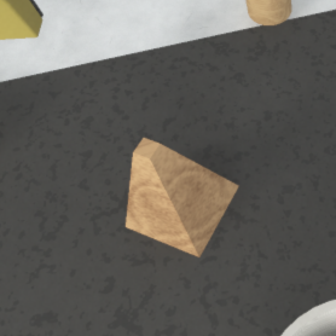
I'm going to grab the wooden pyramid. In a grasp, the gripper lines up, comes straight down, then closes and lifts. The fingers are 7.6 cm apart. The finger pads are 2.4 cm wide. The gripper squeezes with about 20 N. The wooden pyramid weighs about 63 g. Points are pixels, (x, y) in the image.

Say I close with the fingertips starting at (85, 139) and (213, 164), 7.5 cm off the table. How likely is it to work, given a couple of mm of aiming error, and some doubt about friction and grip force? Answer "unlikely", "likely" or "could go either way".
could go either way
